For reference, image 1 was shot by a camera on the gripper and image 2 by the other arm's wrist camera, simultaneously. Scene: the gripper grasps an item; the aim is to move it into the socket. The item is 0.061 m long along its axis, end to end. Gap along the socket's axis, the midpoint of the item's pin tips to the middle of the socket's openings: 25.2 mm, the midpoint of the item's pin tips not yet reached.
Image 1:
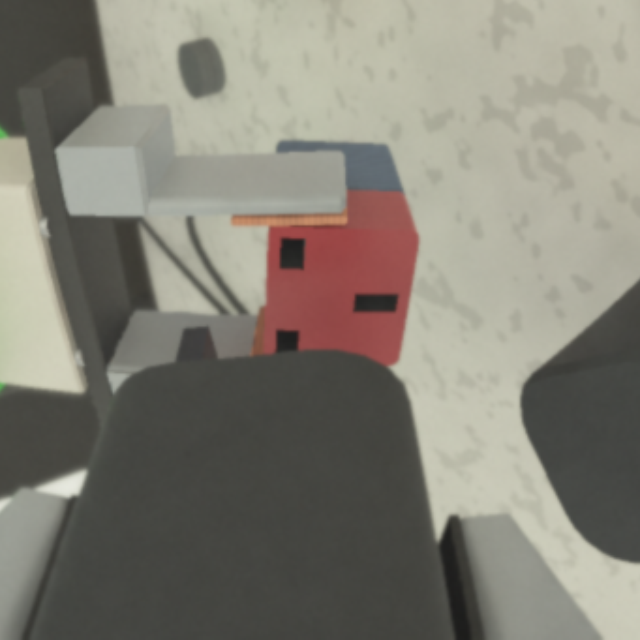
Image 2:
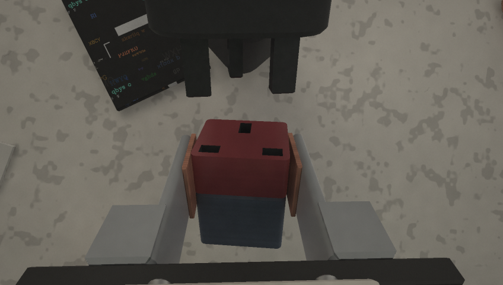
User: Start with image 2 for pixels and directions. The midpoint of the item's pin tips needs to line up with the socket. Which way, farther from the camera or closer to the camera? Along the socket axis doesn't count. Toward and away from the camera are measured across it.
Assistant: farther
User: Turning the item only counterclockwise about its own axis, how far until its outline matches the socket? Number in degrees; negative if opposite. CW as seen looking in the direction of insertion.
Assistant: -12
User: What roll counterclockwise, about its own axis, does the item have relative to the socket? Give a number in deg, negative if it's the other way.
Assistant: 12
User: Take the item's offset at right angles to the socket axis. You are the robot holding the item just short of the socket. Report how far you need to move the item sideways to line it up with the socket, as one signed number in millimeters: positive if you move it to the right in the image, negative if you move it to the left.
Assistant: +2 mm
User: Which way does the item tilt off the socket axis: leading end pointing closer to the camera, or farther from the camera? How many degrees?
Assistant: 0°
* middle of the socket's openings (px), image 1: (338, 302)
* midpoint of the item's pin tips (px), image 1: (273, 384)
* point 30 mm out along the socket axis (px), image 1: (346, 410)
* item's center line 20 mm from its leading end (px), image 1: (268, 478)
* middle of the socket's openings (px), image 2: (243, 137)
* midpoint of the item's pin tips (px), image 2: (237, 81)
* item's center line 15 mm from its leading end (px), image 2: (236, 27)
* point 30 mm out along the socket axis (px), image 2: (243, 56)
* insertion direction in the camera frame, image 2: [-0.01, 0.86, 0.50]
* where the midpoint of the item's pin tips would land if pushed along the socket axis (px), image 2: (238, 153)
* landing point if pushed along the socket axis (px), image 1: (278, 297)
